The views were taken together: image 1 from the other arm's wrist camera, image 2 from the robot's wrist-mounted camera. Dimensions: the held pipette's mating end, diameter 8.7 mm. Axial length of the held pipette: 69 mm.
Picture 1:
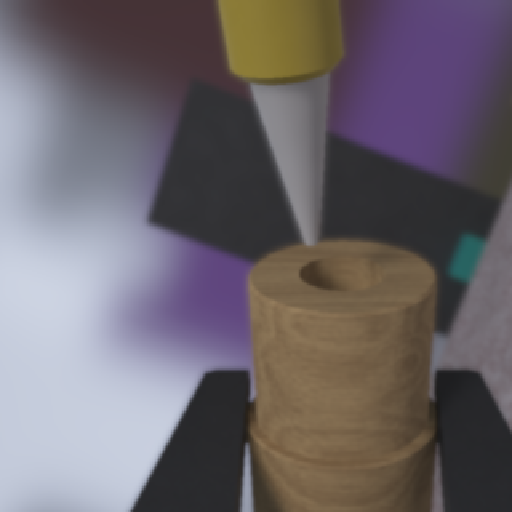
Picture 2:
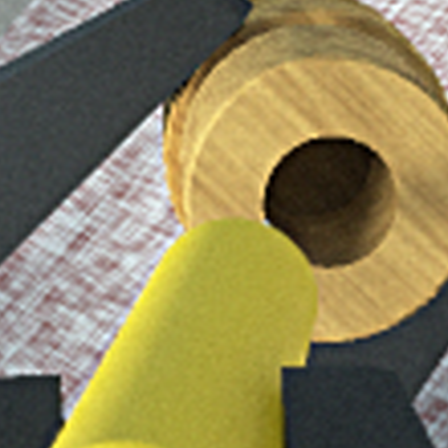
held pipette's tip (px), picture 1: (312, 242)
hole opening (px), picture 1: (342, 273)
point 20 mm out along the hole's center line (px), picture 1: (342, 111)
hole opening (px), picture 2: (330, 202)
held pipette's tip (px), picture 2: (262, 231)
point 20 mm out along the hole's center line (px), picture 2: (354, 258)
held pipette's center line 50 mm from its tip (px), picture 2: (179, 433)
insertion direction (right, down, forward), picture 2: [0.01, -0.32, 0.95]
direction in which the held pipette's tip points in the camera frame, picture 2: [0.16, -0.33, 0.93]
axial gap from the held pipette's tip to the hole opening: 6.0 mm
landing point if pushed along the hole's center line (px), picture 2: (258, 215)
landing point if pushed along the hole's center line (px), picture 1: (312, 288)
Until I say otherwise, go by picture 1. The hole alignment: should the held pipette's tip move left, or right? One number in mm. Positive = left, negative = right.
-3.7
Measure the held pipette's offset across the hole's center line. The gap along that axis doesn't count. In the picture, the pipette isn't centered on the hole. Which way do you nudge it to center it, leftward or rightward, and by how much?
Rightward, 3.7 mm
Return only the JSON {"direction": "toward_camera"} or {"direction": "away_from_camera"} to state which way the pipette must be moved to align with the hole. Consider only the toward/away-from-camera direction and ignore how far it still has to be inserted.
{"direction": "away_from_camera"}
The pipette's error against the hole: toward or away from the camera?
Toward
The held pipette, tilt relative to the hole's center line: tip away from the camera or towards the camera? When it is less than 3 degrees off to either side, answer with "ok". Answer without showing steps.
away
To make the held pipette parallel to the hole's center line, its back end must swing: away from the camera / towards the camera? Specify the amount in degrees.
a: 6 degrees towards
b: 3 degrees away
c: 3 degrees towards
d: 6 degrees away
d
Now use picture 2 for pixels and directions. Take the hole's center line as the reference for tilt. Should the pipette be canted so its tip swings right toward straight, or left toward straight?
Left
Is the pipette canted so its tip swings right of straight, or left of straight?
Right
